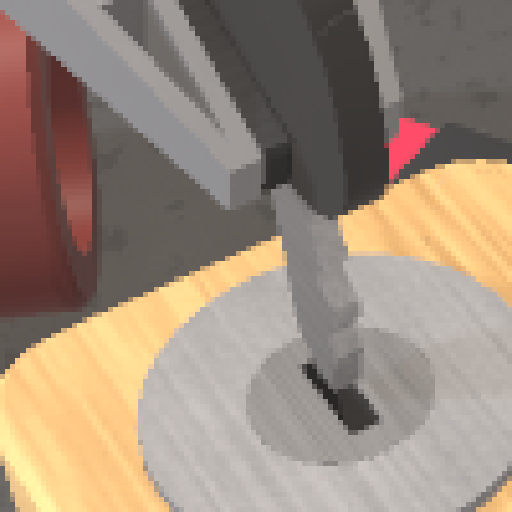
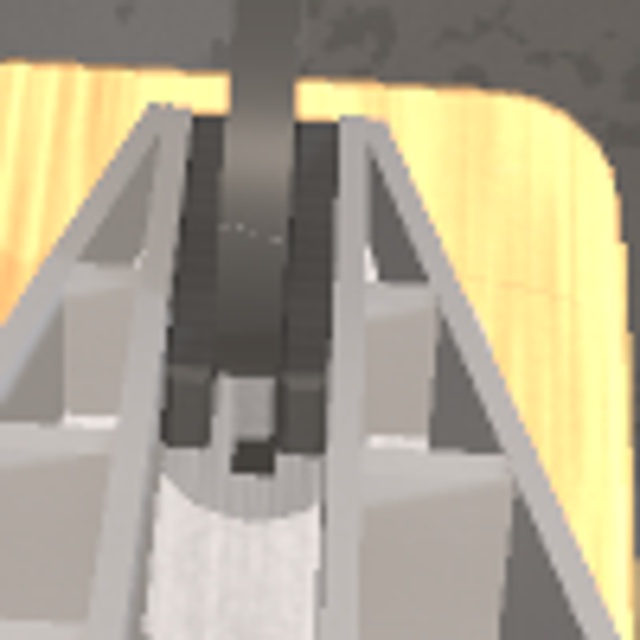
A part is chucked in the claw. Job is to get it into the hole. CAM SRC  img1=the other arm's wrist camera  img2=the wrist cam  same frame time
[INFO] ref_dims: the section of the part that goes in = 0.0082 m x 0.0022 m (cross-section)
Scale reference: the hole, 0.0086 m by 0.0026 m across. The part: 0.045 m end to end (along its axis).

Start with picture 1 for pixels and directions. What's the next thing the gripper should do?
It's lined up and straight, so guide it straight in.

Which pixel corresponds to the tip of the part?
(339, 376)

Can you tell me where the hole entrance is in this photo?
(340, 393)

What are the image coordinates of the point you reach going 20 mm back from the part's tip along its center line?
(304, 179)

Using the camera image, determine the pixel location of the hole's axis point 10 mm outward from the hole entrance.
(323, 299)

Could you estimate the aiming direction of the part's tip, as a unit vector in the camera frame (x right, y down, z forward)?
[0.01, 0.74, 0.67]

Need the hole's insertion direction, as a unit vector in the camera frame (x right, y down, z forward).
[0.01, 0.74, 0.67]

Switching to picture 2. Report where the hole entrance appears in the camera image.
(256, 406)

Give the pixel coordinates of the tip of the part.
(255, 393)

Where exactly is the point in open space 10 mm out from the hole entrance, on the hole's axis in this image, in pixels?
(259, 335)

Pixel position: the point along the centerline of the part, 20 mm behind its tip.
(260, 240)

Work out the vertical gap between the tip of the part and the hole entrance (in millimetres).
1.8

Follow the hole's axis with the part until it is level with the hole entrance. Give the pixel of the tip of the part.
(254, 406)

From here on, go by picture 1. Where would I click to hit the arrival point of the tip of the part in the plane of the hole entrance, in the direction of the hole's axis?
(342, 393)
